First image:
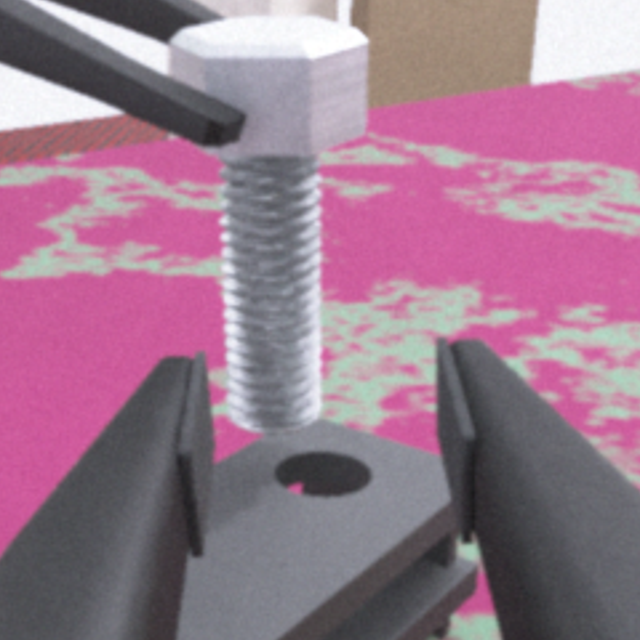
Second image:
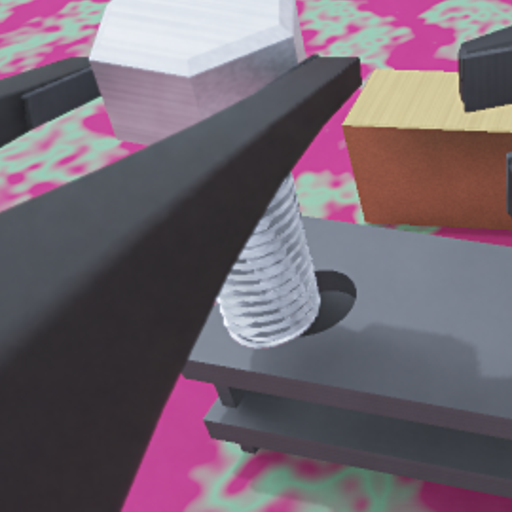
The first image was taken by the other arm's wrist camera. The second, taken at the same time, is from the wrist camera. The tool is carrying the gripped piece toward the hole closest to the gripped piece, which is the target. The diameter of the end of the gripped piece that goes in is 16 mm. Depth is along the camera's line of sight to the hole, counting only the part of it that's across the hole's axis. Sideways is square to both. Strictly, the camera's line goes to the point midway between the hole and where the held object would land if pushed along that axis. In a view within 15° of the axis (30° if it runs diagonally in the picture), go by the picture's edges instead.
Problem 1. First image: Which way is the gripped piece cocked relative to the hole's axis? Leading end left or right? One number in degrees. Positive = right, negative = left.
1

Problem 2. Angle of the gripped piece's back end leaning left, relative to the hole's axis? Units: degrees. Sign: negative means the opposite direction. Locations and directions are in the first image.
1

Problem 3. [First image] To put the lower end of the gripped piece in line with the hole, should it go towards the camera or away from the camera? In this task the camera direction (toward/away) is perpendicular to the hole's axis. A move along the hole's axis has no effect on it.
Towards

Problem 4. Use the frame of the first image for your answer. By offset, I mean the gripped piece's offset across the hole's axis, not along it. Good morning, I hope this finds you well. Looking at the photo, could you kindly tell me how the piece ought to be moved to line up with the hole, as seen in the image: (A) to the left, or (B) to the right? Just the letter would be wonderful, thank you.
B

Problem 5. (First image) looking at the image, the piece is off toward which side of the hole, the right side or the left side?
the left side

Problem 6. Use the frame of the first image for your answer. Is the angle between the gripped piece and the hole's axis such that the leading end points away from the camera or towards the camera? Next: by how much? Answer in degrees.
Away, 3 degrees
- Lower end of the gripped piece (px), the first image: (274, 414)
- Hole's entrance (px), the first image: (322, 473)
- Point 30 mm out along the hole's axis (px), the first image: (328, 304)
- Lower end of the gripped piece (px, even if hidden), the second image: (274, 314)
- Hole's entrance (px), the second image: (312, 301)
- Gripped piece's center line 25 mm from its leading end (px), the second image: (247, 210)
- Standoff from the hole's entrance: 8.1 mm
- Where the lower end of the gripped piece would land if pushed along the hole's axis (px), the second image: (284, 344)
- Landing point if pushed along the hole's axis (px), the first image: (273, 456)

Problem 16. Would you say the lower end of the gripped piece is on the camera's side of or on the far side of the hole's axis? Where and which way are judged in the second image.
Camera's side

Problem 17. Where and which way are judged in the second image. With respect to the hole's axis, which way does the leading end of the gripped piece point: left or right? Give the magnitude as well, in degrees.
Left, 3 degrees

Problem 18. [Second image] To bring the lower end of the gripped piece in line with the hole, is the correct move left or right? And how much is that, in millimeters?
Right, 6.7 mm
